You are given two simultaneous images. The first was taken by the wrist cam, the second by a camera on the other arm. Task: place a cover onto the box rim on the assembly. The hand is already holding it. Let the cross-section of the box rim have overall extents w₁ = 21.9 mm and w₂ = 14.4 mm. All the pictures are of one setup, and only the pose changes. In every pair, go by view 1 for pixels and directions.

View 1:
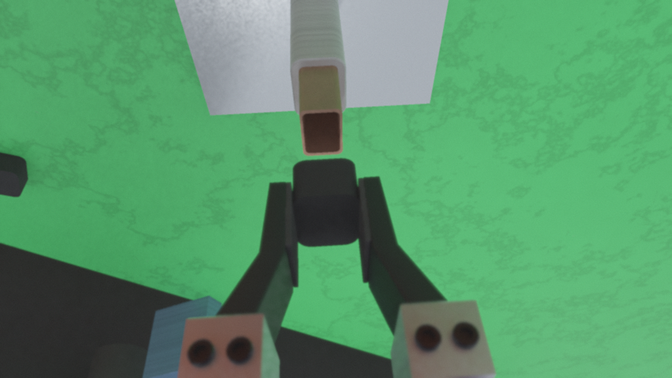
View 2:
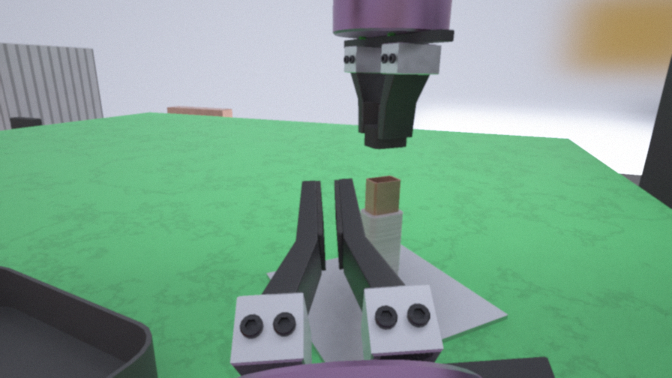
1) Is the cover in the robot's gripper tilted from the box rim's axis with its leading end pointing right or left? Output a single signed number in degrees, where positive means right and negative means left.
0
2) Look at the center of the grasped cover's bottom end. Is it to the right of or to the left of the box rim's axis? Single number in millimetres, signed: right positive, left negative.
0
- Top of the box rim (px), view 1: [321, 133]
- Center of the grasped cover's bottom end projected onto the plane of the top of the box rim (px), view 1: [321, 133]
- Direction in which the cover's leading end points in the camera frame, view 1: [-0.06, -0.78, 0.63]

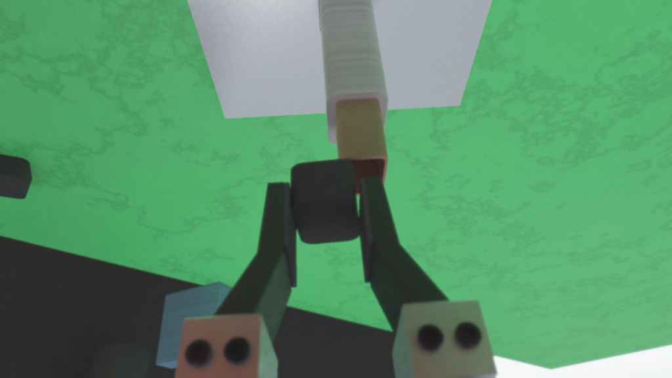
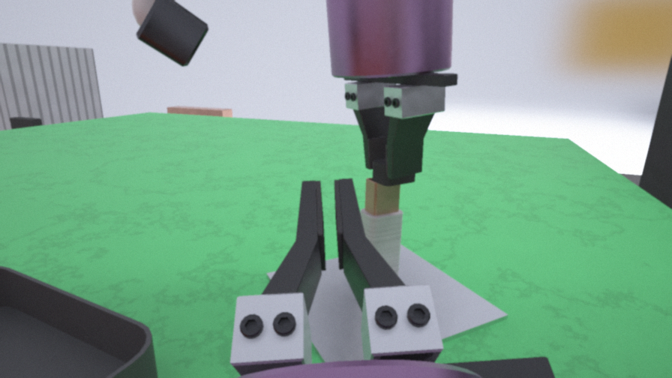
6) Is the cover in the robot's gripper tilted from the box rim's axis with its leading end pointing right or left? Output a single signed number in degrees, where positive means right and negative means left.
0
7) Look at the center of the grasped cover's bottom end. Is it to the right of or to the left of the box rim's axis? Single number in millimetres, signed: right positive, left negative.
-12
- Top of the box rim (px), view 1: [363, 177]
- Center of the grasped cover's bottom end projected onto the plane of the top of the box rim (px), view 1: [324, 179]
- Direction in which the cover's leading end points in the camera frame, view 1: [-0.06, -0.84, 0.54]

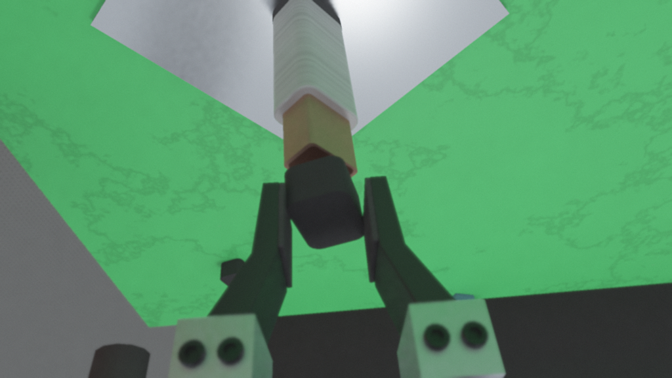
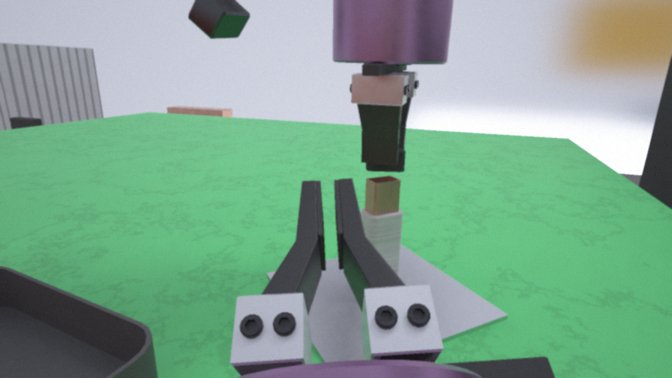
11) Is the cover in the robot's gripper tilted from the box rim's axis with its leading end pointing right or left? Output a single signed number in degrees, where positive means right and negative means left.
-2
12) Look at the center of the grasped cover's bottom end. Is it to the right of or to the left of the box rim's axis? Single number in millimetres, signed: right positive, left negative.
0
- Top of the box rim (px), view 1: [321, 168]
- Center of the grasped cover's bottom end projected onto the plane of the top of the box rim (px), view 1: [321, 169]
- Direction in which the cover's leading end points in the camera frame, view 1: [-0.12, -0.76, 0.64]

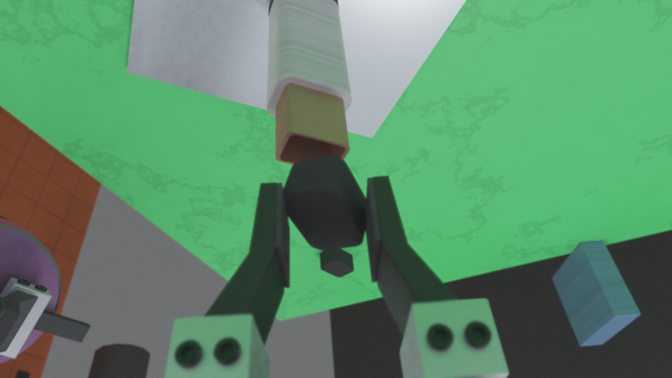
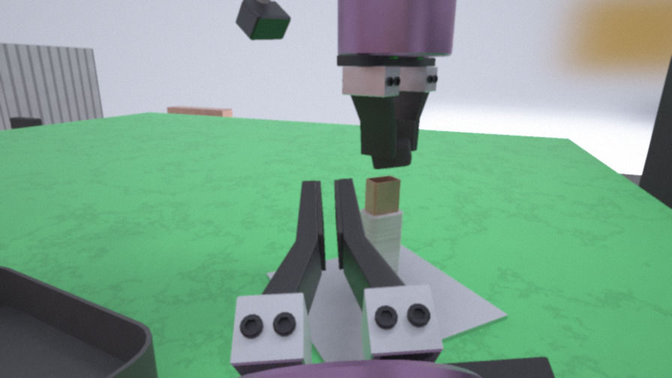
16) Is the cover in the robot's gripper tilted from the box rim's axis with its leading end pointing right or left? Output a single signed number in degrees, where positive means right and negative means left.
16
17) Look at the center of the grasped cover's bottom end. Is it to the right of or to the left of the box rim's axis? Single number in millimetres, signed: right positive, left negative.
5
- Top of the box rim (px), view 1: [312, 153]
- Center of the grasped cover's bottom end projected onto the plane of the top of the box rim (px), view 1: [328, 160]
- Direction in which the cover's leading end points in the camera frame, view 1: [0.20, -0.71, 0.67]
